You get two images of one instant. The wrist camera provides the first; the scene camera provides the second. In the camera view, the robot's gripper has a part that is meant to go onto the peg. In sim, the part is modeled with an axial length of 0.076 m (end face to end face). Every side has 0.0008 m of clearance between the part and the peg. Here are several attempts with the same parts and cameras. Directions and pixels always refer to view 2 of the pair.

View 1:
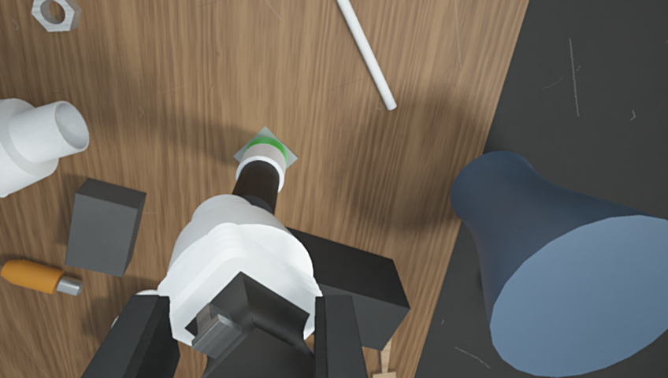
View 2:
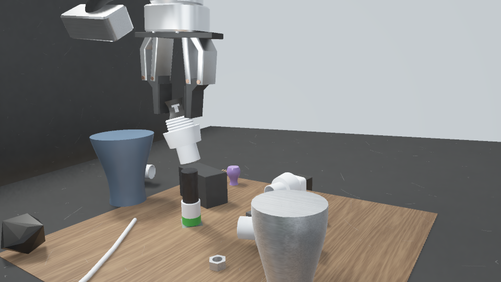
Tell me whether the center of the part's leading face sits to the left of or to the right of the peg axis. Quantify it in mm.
right, 2.0 mm
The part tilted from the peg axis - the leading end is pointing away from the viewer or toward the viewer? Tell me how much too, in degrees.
toward, 12°
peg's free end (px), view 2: [189, 170]
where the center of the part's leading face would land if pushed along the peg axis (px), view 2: [191, 172]

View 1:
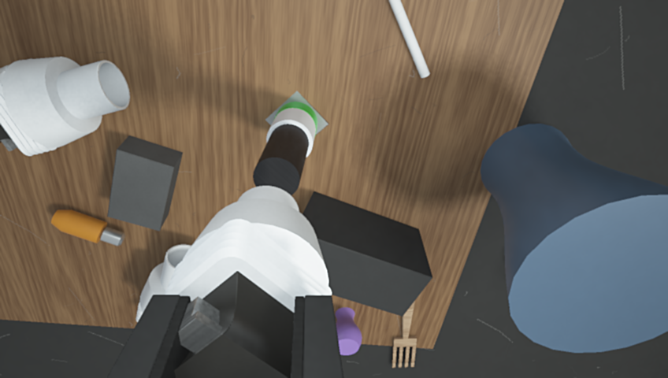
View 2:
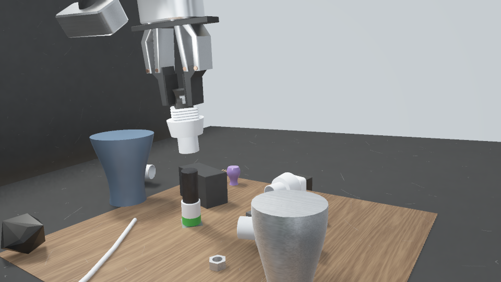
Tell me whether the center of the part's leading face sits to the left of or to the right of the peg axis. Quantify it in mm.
right, 1.0 mm
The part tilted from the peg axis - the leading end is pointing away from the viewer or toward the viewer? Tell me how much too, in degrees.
toward, 3°
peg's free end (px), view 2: [189, 170]
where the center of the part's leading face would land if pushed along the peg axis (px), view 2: [190, 169]

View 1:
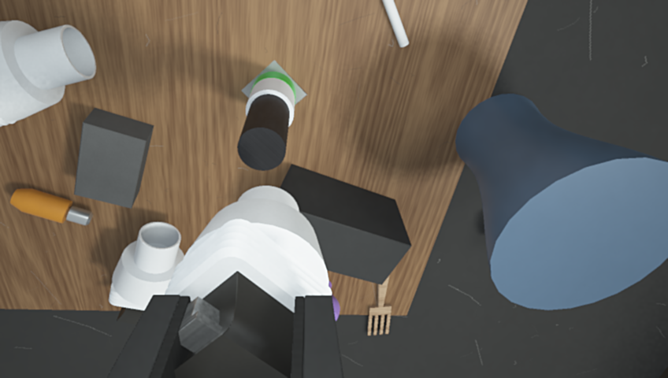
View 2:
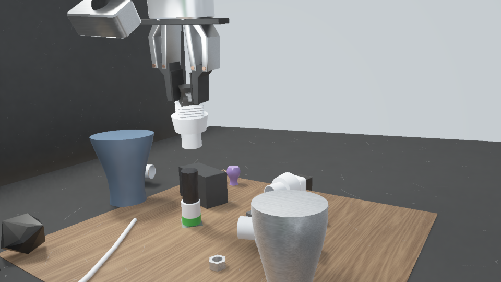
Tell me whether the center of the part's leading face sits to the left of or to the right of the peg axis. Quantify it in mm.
right, 4.8 mm
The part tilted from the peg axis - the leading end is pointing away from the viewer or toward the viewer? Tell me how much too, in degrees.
away, 3°
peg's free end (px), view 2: [189, 170]
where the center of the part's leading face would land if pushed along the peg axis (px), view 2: [192, 166]

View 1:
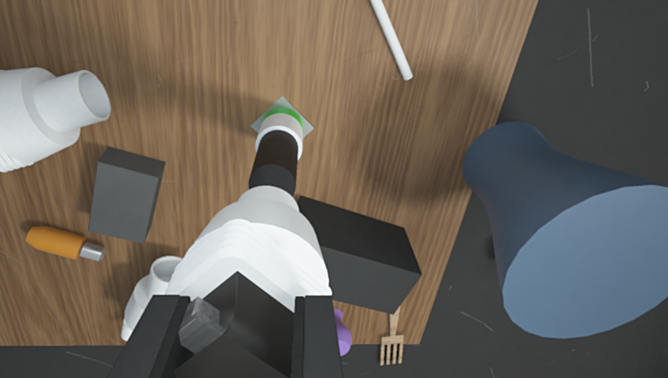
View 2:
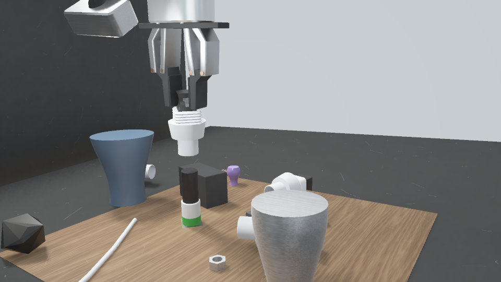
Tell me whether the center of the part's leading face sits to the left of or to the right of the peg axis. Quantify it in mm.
0.0 mm
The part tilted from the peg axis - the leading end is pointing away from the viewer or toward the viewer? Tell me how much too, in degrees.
0°
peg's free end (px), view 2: [189, 170]
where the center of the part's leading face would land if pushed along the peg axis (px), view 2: [189, 170]

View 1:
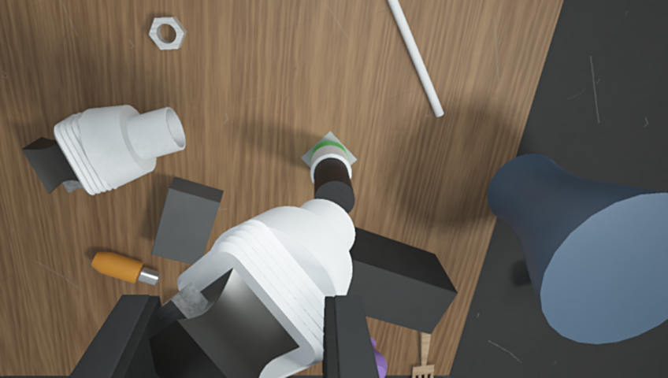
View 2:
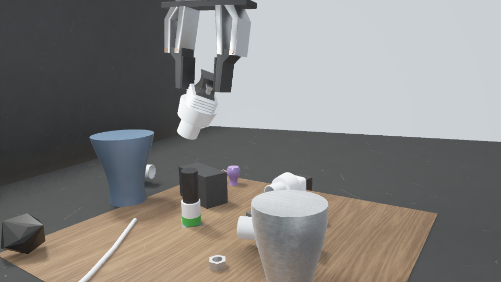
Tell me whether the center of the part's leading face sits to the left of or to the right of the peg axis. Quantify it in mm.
left, 0.7 mm
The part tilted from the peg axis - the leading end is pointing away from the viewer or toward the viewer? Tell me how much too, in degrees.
away, 13°
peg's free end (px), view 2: [189, 170]
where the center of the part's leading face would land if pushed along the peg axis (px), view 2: [188, 173]

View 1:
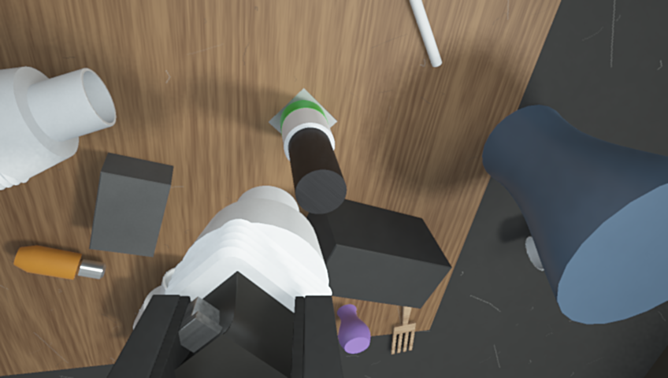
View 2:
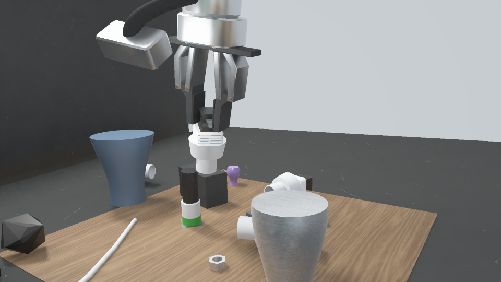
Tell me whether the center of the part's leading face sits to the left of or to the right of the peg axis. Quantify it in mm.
right, 20.8 mm
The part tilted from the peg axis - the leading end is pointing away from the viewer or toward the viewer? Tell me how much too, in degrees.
away, 6°
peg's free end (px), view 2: [189, 170]
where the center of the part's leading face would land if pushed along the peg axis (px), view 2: [206, 171]
